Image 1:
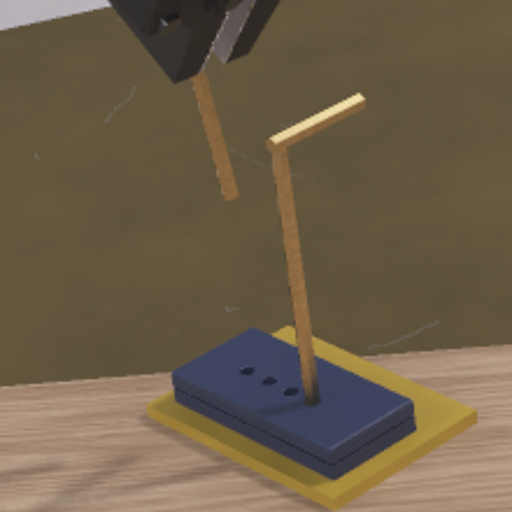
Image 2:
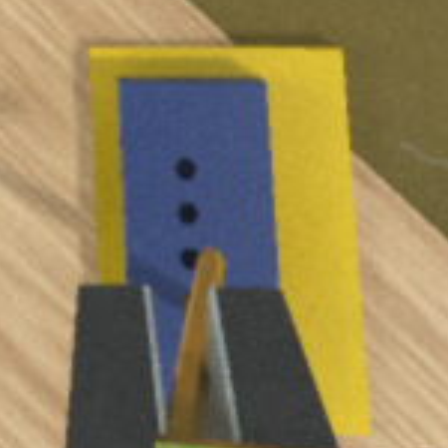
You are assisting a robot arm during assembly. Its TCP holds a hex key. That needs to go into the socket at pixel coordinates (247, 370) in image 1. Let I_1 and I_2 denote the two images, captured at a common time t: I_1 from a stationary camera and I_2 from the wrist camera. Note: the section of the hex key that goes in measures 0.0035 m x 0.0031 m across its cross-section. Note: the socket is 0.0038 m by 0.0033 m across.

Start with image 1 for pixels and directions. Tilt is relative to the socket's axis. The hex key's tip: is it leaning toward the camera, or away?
away
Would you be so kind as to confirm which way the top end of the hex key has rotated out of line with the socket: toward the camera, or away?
Toward
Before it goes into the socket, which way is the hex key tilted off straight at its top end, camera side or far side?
Camera side
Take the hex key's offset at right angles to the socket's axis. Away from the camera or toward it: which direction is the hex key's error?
Toward the camera.
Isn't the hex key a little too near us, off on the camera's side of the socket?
Yes
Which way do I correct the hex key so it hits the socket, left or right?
left
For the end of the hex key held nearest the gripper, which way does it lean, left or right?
left
